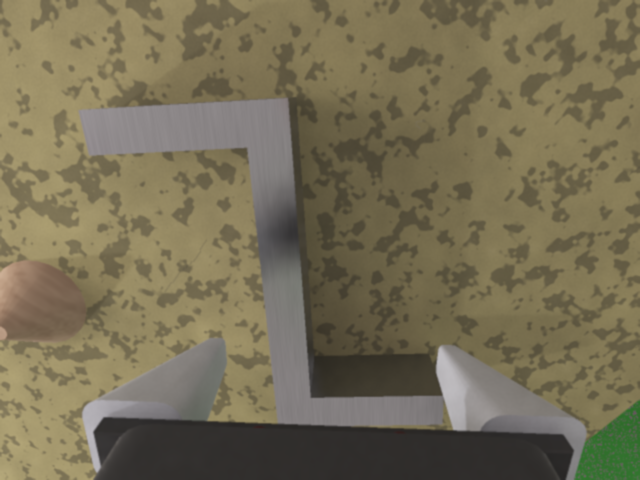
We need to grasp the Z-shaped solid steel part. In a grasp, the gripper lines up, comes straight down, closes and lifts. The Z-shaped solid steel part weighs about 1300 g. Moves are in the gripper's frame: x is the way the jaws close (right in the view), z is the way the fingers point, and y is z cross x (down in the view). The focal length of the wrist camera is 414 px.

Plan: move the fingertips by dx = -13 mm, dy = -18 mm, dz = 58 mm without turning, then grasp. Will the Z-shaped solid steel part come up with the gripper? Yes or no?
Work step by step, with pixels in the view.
Open fingertips: [228, 248] and [387, 252]
Their height above the table: 12 mm
Way in: clear.
The fingers overlap it by 22 mm from their tips.
Width at the pads: 17 mm
Once gripped, the pads press on it head-on.
Weight: about 1300 g
Center of mass: [286, 270], 9 mm horizontally from the middle of where it's gripped
The pads can hold that.
Answer: Yes

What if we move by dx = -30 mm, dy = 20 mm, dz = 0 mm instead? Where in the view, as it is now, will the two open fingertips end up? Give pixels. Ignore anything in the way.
[153, 394] and [352, 401]

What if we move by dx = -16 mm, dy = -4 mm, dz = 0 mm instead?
[182, 341] and [393, 348]
